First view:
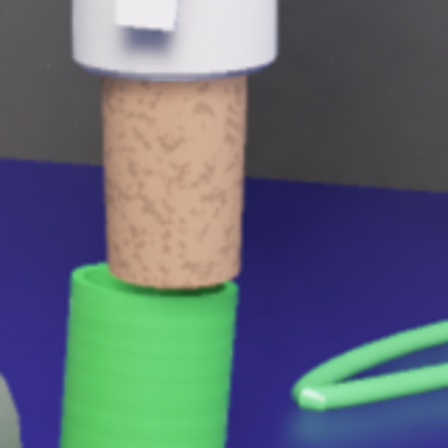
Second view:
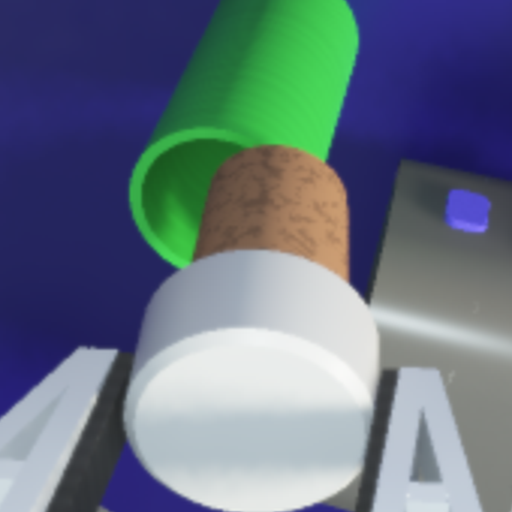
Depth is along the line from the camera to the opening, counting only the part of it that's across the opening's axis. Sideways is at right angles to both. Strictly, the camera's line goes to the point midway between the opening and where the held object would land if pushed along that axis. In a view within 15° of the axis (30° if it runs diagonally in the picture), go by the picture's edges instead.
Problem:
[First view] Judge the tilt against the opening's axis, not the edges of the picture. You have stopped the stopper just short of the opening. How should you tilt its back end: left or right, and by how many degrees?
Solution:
Right, 4°

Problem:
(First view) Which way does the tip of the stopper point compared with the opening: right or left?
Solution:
Right

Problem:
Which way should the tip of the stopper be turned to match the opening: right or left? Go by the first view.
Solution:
Left

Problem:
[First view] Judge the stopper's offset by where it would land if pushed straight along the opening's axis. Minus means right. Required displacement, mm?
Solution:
2.0 mm

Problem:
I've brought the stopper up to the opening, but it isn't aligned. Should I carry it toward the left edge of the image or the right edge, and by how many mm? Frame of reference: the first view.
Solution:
The left edge, 2.0 mm

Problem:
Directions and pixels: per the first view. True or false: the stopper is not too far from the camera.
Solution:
True

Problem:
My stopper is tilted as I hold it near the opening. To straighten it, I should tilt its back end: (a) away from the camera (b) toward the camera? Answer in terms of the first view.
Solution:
a
